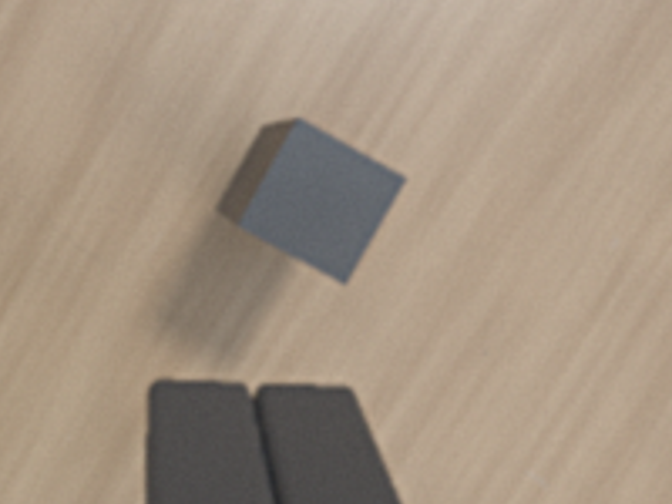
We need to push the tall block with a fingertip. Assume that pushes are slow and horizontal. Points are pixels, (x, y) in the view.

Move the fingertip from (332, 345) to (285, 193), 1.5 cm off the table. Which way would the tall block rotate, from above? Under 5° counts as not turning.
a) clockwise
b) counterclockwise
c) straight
c

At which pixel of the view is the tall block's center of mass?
(298, 195)

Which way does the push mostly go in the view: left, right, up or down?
up
